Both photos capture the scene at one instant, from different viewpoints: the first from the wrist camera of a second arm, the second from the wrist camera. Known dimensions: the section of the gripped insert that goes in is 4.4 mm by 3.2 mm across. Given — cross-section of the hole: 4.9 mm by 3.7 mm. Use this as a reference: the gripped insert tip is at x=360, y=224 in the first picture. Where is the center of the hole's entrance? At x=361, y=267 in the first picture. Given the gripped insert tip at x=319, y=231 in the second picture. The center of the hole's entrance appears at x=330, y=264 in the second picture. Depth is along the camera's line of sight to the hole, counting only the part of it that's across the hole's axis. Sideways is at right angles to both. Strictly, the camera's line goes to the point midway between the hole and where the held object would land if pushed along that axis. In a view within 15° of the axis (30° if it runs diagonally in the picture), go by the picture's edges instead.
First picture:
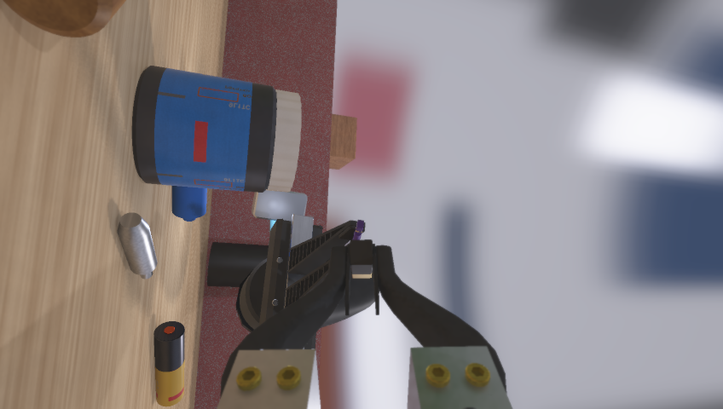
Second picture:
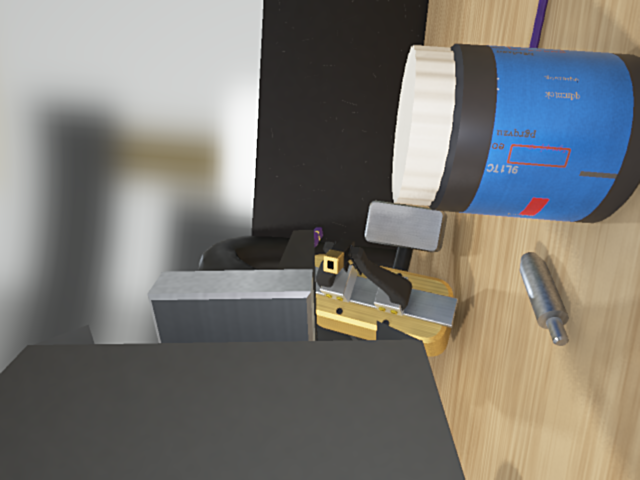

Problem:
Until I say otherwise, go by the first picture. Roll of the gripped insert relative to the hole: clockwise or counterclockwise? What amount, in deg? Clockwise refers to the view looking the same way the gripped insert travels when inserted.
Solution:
counterclockwise, 9°
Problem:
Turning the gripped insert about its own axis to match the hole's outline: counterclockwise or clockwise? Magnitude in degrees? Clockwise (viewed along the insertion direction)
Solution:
clockwise, 9°
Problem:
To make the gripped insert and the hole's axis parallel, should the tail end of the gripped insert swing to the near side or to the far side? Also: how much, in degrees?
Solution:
far side, 2°
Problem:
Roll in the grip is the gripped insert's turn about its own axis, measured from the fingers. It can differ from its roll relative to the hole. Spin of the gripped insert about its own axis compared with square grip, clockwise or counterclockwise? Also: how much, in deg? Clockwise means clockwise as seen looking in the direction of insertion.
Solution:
counterclockwise, 8°
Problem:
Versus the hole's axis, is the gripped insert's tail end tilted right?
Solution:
no
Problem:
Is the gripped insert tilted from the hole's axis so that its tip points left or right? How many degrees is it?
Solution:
right, 6°
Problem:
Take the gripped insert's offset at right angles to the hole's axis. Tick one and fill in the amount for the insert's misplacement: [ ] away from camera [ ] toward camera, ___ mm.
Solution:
Away from camera, 24.3 mm
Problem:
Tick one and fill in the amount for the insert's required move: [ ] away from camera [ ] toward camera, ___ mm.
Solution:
Toward camera, 24.3 mm
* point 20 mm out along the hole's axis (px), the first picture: x=361, y=276
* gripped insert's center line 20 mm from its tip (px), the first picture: x=356, y=237
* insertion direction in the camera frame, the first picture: [0.00, -0.38, -0.92]
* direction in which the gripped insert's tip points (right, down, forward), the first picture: [0.10, -0.41, -0.91]
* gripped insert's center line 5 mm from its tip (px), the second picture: x=315, y=236
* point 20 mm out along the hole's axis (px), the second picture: x=313, y=282
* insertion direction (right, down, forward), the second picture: [0.41, -0.39, 0.82]
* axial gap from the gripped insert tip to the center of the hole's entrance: 15.0 mm
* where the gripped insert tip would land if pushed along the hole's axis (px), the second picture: x=332, y=221
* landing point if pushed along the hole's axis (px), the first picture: x=360, y=212
